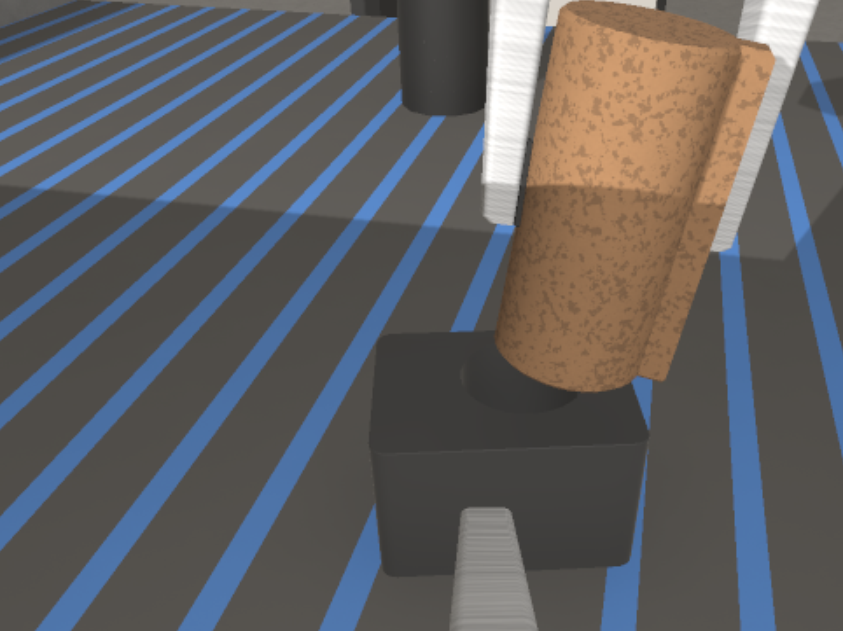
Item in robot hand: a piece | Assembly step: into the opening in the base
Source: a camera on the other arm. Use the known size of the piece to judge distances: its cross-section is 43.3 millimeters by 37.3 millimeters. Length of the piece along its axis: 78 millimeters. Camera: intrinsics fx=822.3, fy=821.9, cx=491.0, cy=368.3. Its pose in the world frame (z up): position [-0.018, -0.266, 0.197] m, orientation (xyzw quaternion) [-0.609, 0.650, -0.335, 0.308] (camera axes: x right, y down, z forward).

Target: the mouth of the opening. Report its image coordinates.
(523,374)
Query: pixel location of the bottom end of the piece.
(566,350)
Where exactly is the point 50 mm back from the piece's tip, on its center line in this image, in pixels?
(616,159)
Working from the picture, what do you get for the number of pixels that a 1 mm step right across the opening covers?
3.3
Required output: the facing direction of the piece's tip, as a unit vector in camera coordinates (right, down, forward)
[-0.17, 0.82, 0.55]
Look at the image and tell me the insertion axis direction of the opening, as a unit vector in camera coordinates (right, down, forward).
[-0.01, 0.81, 0.59]
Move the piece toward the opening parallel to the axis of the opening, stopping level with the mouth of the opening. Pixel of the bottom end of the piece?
(560,444)
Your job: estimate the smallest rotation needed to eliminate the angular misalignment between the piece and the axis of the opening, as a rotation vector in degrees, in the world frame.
[-9, -1, 0]
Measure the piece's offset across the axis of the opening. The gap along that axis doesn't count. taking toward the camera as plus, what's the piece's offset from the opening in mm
+31.3 mm
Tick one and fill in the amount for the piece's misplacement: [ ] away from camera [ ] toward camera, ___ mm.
Toward camera, 31.3 mm
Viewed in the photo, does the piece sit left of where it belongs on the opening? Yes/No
No
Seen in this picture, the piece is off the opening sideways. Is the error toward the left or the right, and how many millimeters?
Toward the right, 11.6 mm
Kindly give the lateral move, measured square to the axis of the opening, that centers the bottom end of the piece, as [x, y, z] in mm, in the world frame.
[32.7, 6.8, 0.0]
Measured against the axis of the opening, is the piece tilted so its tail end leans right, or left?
Right
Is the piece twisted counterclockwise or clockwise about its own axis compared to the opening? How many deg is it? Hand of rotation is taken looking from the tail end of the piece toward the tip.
Clockwise, 15 degrees
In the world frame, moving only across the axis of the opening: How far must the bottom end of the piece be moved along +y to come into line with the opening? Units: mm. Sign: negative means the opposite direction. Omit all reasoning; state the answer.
+6.8
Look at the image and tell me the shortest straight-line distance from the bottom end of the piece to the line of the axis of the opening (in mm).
33.4 mm
